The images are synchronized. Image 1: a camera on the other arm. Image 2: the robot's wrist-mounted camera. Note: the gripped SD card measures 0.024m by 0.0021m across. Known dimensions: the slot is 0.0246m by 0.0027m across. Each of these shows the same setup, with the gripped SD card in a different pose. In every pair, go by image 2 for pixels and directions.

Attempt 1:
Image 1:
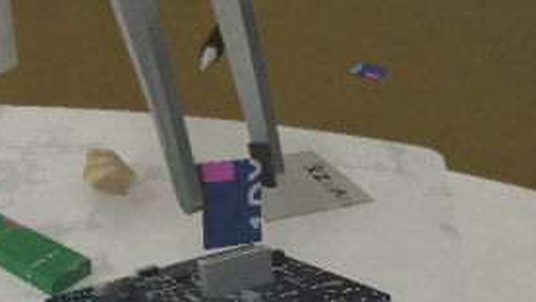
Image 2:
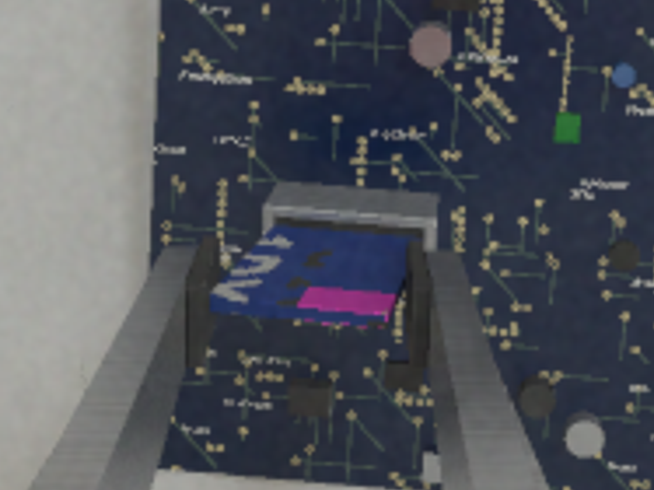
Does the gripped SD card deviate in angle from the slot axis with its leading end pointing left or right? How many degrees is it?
6.3° right
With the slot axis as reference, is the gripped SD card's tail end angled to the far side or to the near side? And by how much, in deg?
0.1° to the near side
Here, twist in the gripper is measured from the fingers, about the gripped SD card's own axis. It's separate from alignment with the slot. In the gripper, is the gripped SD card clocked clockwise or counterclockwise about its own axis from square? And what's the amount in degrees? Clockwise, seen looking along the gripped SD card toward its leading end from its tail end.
0.3° clockwise
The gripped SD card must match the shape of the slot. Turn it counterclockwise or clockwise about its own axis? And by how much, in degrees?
2.0° clockwise

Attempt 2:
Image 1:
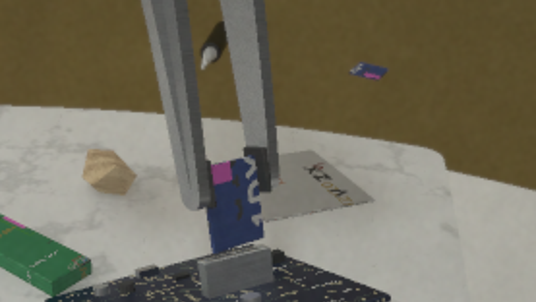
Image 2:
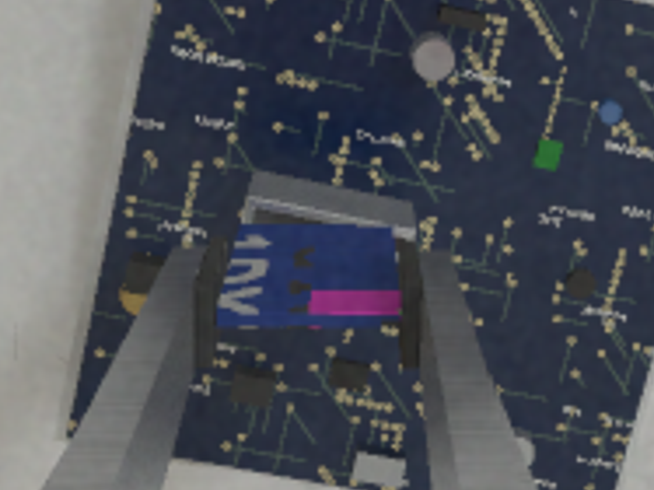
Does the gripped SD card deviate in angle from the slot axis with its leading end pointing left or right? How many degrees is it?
0.0°
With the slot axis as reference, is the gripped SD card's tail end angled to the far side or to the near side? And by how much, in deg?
0.0°
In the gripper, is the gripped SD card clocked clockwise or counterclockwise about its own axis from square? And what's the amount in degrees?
0.0°
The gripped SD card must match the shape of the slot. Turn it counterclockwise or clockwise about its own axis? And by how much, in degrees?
11.3° clockwise
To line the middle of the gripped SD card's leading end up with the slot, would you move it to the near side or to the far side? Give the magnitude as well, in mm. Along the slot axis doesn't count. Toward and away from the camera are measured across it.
1 mm to the far side
